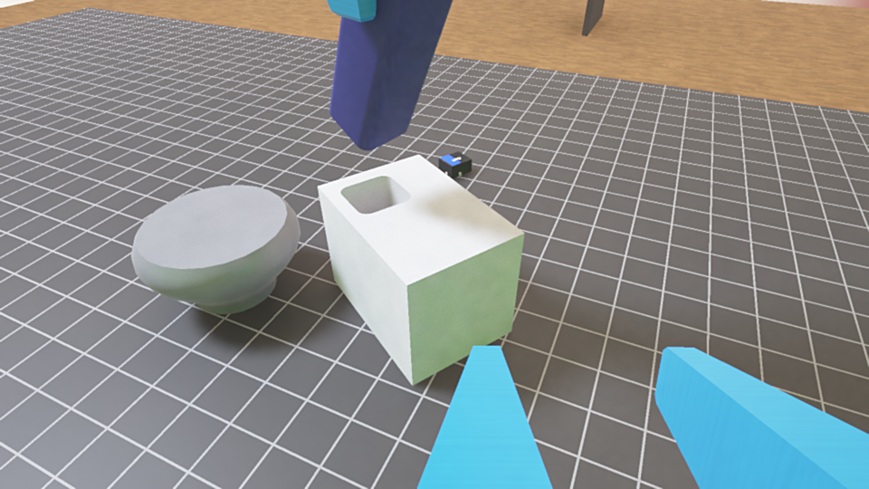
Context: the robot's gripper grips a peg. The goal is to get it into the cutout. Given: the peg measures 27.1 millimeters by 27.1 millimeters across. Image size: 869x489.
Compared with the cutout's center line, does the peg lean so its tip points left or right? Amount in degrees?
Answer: 12° left

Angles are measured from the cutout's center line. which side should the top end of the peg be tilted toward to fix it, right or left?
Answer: left

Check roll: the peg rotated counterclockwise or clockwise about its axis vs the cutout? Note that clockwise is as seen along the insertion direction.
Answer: counterclockwise

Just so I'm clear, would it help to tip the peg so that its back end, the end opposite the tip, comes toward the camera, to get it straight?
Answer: No

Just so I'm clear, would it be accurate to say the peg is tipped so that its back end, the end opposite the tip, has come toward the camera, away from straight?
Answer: Yes

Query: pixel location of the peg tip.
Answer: (369, 118)

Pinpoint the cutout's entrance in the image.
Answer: (375, 193)

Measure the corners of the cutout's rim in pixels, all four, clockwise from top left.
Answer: (336, 189), (386, 173), (415, 198), (362, 217)

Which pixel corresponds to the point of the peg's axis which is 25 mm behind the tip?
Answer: (379, 76)

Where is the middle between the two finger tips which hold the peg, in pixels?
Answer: (395, 7)

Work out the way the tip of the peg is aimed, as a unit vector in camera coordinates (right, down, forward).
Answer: [-0.27, 0.43, 0.86]

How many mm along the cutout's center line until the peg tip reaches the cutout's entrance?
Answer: 36.5 mm

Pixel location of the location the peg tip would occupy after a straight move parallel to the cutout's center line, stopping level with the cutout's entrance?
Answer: (376, 191)

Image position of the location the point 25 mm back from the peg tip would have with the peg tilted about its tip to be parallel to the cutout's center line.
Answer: (363, 58)
